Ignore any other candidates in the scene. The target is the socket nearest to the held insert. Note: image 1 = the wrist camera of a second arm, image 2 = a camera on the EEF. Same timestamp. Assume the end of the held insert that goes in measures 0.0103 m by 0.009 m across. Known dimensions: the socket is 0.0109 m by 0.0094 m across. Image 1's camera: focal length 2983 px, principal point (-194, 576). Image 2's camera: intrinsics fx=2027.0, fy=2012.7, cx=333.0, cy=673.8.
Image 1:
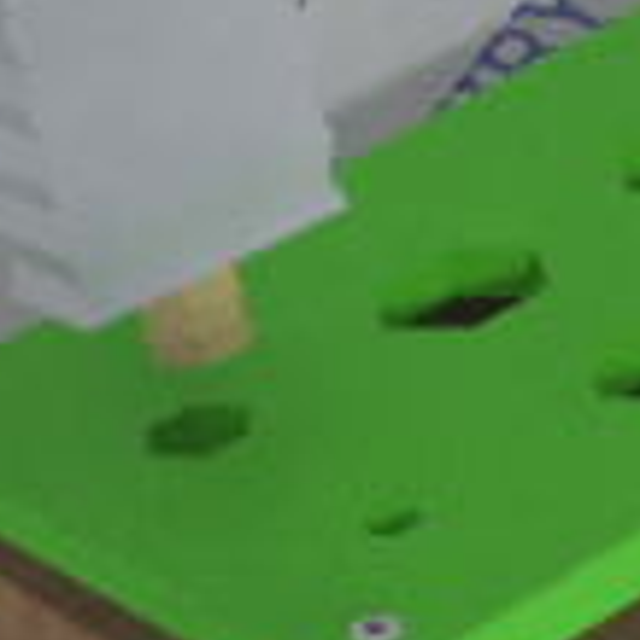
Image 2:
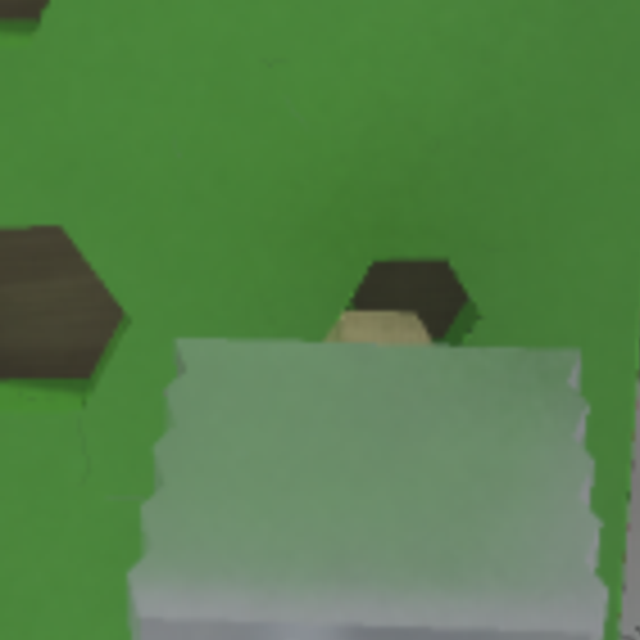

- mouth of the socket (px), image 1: (198, 429)
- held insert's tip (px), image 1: (202, 345)
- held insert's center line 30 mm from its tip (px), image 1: (123, 41)
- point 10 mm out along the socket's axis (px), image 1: (173, 335)
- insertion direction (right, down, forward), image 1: [0.29, 0.83, 0.47]
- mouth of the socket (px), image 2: (410, 316)
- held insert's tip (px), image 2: (378, 362)
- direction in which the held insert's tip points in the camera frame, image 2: [0.04, -0.63, 0.78]
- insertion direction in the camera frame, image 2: [0.02, -0.60, 0.80]
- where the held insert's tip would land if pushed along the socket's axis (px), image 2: (378, 314)
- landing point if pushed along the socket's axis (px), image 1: (220, 418)
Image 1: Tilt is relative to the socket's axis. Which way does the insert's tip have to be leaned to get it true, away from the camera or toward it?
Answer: Away
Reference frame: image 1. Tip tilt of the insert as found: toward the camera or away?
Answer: As found, the tip is tilted 3° toward the camera.
